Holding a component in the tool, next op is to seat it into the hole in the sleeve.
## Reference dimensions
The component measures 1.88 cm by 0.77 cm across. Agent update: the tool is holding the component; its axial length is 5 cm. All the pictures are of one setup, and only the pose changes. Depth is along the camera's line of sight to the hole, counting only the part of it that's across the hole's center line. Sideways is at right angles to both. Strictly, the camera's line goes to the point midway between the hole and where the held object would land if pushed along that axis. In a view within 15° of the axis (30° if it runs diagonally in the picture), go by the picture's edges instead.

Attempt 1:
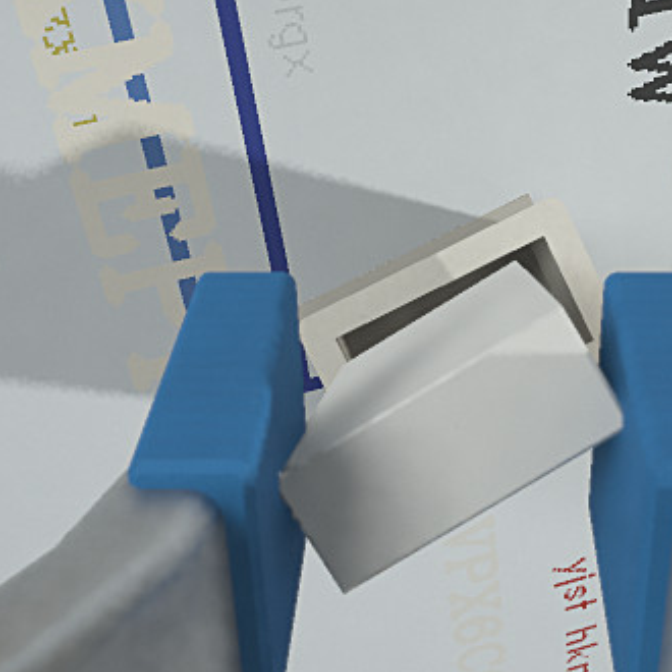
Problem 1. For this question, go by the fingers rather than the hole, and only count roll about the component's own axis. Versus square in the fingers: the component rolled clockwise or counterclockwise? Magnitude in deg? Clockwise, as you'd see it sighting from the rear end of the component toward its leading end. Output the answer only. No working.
Counterclockwise, 31 degrees

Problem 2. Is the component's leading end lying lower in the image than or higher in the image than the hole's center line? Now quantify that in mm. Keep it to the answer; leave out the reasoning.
Lower, 0.7 mm

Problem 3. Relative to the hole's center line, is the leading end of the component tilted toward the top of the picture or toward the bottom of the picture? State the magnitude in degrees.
Up, 5 degrees

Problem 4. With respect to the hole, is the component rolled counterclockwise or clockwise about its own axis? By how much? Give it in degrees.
Counterclockwise, 5 degrees

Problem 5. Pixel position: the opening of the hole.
(465, 339)

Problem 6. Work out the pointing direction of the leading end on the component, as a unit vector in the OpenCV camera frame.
[0.00, -0.17, 0.99]

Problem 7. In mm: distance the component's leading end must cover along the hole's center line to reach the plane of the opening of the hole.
Unclear from nearly end-on: probably 0 to 9 mm. A look from the side would help.

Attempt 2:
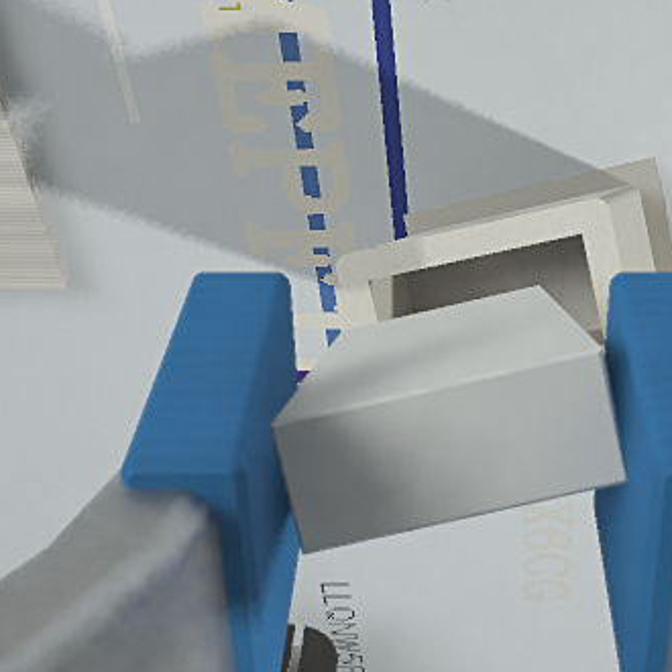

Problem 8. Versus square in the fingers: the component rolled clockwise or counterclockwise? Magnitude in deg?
Counterclockwise, 13 degrees

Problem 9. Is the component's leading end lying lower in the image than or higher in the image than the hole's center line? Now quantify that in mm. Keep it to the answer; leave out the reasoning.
Lower, 2.3 mm

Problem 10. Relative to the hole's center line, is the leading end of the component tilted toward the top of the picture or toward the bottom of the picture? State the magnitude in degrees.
Down, 2 degrees

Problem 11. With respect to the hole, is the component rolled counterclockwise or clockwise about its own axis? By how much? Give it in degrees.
0 degrees

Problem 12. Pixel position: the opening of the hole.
(484, 312)

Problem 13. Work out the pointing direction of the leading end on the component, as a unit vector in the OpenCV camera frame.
[0.00, -0.17, 0.99]

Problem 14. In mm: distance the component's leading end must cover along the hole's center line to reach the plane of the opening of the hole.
Unclear from nearly end-on: probably 2 to 16 mm. A look from the side would help.

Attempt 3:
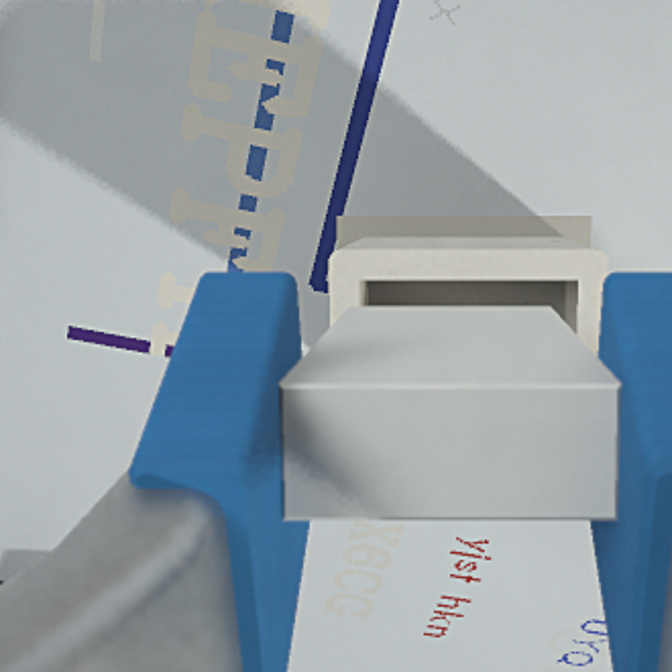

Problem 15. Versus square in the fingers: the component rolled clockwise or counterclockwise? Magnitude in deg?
0 degrees

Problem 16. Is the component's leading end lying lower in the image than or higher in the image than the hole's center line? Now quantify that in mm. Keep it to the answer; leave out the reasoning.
Lower, 0.1 mm

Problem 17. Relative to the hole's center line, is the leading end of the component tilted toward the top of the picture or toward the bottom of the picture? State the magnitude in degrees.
0 degrees

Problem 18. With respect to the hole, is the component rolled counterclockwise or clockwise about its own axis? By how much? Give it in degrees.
0 degrees

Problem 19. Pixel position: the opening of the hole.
(468, 334)

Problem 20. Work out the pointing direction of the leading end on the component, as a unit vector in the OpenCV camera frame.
[0.00, -0.17, 0.99]

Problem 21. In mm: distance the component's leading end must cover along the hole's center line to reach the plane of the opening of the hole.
Unclear from nearly end-on: probably 4 to 18 mm. A look from the side would help.

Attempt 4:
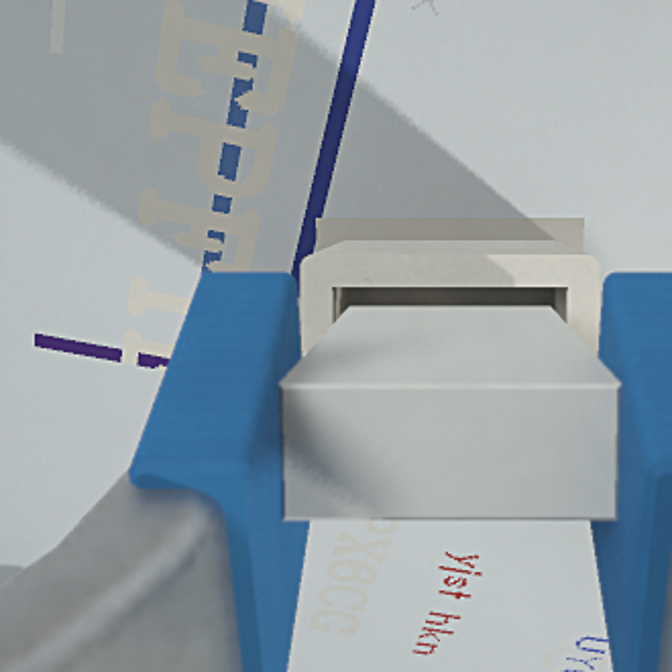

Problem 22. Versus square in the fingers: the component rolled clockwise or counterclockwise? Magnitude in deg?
0 degrees

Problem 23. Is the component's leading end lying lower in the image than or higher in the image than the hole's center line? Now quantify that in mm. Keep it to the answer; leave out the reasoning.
0.0 mm

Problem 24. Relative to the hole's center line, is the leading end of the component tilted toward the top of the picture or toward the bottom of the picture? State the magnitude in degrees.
0 degrees

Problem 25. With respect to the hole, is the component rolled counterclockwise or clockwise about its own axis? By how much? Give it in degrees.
0 degrees

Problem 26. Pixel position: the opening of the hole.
(450, 345)

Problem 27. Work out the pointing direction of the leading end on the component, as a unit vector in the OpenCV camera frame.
[0.00, -0.17, 0.99]

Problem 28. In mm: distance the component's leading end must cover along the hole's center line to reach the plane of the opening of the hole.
Unclear from nearly end-on: probably 0 to 8 mm. A look from the side would help.

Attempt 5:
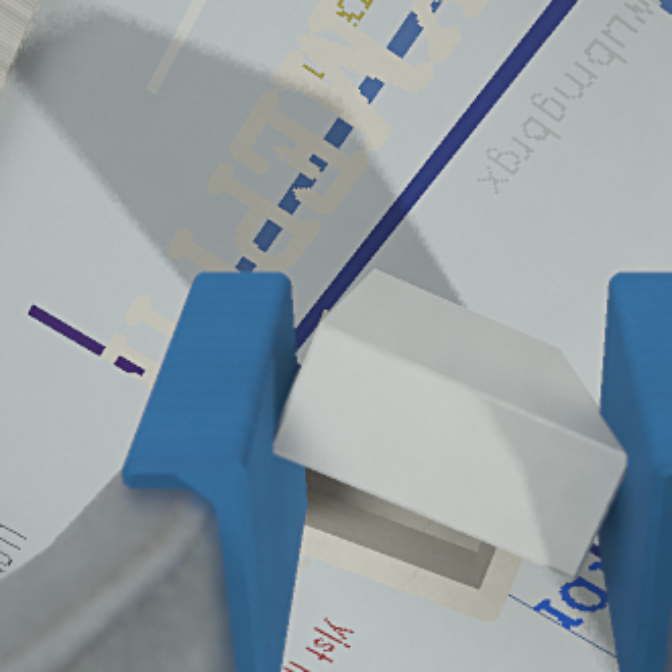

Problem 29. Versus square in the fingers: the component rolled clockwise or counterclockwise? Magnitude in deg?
Clockwise, 23 degrees

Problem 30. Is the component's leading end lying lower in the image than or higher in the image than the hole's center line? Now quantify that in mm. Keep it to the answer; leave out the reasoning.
Higher, 17.8 mm

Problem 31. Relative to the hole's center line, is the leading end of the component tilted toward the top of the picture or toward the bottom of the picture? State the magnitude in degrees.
0 degrees

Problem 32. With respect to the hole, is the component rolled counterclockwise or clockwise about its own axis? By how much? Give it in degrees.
Clockwise, 2 degrees

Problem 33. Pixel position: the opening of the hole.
(399, 504)

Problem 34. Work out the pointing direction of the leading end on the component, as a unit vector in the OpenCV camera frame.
[0.00, -0.17, 0.99]

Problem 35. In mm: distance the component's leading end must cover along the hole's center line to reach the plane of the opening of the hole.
Unclear from nearly end-on: probably 3 to 18 mm. A look from the side would help.

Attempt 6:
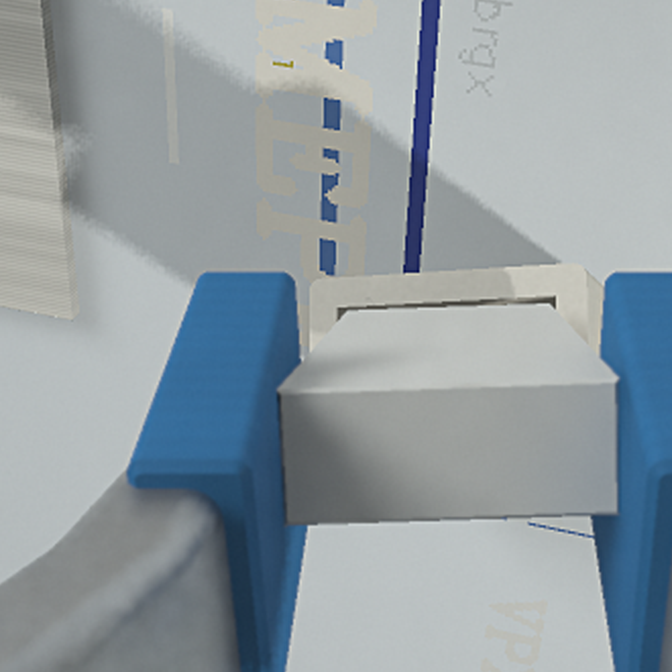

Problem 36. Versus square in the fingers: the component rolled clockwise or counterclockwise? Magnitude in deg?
Counterclockwise, 2 degrees

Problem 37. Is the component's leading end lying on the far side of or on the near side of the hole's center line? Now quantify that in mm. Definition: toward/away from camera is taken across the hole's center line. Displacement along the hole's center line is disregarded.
Near side, 1.5 mm

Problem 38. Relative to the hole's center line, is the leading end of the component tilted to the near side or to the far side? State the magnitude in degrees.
Far side, 20 degrees

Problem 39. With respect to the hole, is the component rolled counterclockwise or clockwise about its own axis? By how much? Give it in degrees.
Clockwise, 1 degree

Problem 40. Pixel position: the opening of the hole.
(444, 358)

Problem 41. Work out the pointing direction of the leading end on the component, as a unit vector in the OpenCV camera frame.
[0.00, -0.17, 0.99]

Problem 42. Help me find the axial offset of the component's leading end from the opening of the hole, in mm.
4.3 mm

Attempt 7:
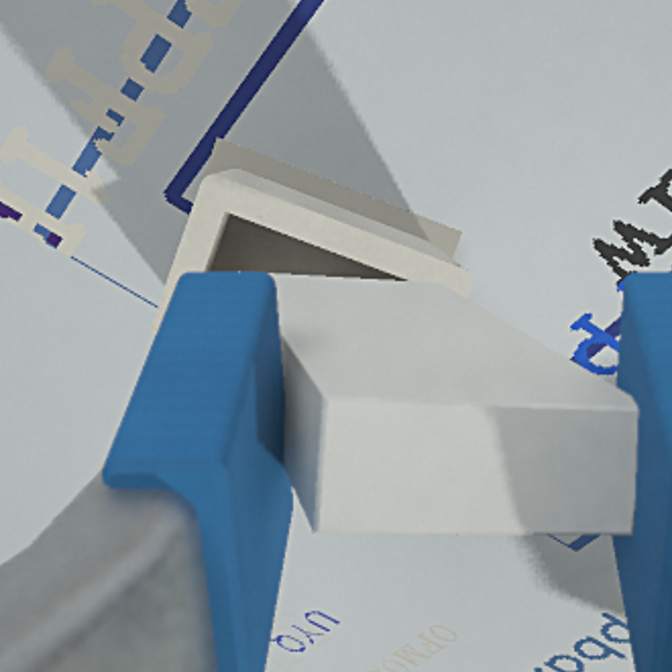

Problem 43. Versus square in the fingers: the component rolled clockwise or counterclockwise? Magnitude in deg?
Clockwise, 5 degrees

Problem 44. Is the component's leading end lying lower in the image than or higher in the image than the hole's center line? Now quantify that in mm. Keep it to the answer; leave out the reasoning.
Lower, 0.2 mm

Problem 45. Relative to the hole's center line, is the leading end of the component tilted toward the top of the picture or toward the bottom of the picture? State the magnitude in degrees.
Up, 3 degrees

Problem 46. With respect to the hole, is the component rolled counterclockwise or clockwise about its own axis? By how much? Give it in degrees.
Counterclockwise, 16 degrees

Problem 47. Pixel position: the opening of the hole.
(313, 304)

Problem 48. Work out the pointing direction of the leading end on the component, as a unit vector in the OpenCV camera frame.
[-0.24, -0.24, 0.94]

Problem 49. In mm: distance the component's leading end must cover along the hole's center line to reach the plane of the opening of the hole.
Unclear from nearly end-on: probably 2 to 16 mm. A look from the side would help.

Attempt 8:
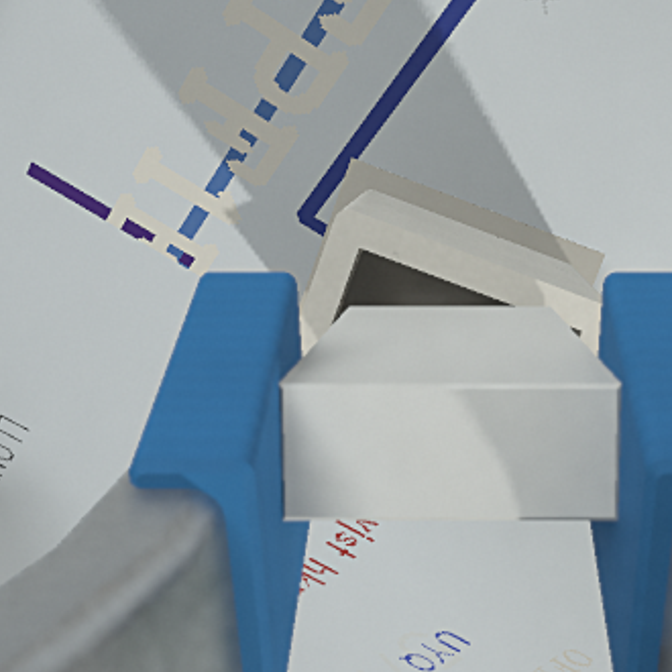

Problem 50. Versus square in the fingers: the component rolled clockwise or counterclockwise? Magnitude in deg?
0 degrees

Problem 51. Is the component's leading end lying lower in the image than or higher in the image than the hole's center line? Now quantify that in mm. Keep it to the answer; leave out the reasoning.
Lower, 0.2 mm

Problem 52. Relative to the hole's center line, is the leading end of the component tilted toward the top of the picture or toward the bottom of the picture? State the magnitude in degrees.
Down, 3 degrees

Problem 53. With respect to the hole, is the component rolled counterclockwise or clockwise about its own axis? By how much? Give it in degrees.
Counterclockwise, 21 degrees

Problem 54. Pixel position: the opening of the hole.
(450, 345)

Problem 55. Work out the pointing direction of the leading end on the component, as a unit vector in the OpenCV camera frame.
[0.00, -0.17, 0.99]

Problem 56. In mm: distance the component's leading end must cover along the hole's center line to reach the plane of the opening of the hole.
Unclear from nearly end-on: probably 0 to 7 mm. A look from the side would help.
